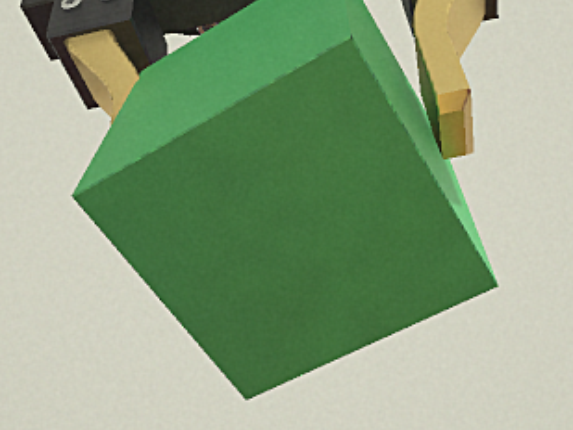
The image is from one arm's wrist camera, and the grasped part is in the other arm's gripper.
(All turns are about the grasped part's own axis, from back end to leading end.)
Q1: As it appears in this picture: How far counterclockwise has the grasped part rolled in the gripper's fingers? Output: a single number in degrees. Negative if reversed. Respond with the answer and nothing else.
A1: 18
